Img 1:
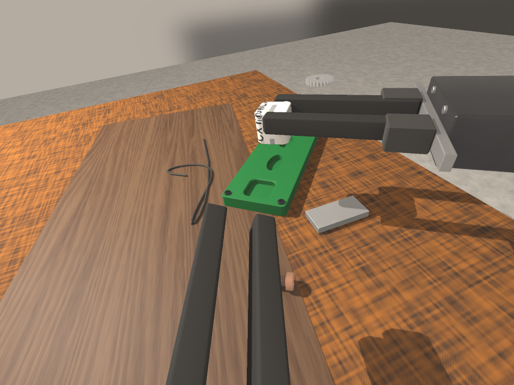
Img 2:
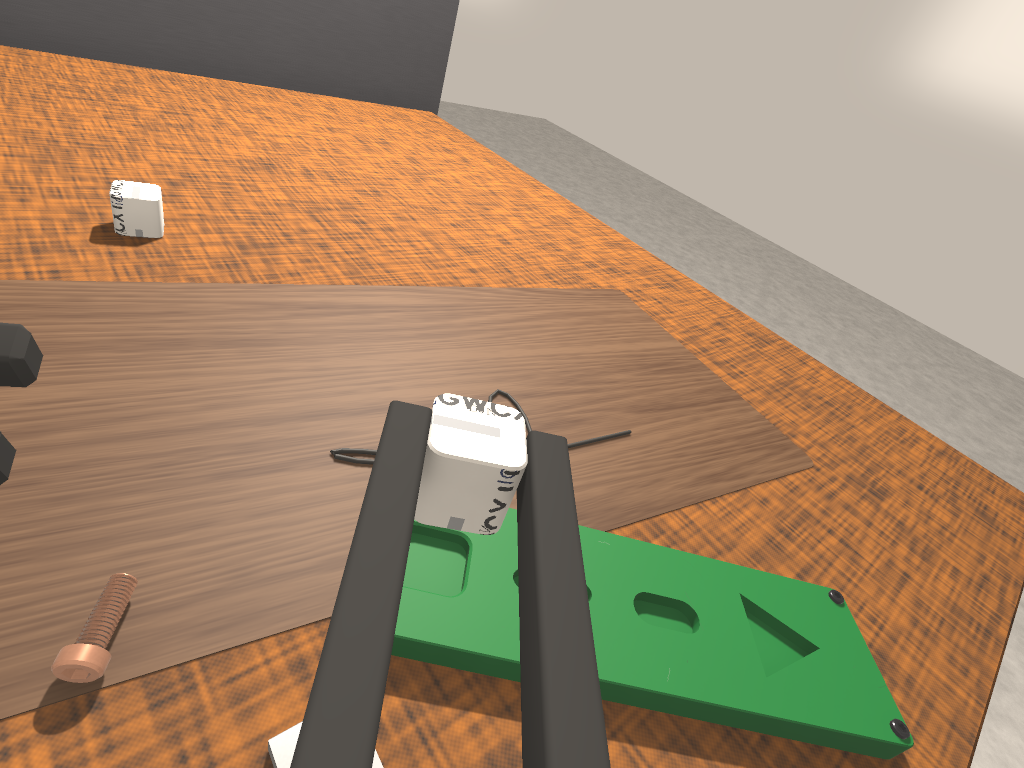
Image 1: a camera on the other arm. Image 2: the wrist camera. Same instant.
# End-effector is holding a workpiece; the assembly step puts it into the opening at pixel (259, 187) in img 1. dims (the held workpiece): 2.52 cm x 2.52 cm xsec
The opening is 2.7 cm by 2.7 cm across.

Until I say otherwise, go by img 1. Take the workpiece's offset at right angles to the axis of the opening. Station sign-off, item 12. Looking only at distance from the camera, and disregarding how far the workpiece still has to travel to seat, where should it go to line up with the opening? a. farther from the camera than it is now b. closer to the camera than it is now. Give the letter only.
a
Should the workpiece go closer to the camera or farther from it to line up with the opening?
Farther
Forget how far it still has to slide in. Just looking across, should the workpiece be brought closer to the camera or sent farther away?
farther away
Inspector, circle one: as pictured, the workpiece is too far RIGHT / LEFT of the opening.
Right
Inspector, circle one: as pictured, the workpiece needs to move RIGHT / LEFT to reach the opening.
Left
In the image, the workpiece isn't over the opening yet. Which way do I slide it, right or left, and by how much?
Left, 19 mm
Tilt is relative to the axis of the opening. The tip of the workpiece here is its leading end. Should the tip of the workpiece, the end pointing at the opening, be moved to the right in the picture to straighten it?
No
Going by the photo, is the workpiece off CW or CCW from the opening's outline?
It's off 4° CCW.
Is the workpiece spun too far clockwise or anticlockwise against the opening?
anticlockwise
